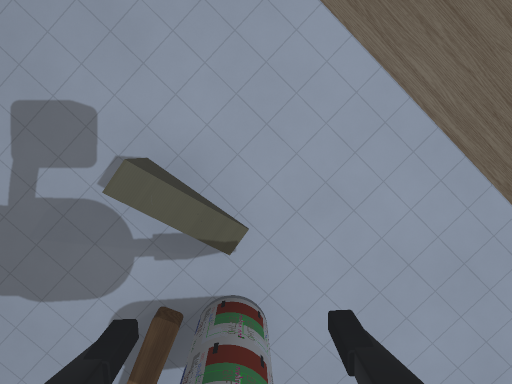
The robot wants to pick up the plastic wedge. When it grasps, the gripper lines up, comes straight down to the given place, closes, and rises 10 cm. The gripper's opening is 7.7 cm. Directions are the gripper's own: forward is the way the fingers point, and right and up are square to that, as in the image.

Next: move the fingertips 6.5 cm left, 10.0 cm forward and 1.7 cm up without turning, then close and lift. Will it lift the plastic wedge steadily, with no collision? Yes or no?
No

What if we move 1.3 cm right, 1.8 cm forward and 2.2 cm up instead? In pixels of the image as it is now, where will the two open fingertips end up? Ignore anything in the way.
[176, 260] and [346, 253]

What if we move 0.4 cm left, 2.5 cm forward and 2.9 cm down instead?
[151, 358] and [307, 351]

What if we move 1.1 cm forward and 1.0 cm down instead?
[148, 337] and [321, 329]

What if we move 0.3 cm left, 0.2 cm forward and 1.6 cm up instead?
[130, 290] and [320, 282]

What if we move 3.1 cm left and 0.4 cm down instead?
[61, 340] and [251, 332]

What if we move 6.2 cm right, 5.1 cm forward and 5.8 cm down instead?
[281, 371] and [412, 365]

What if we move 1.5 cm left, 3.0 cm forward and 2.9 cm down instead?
[131, 353] and [284, 346]
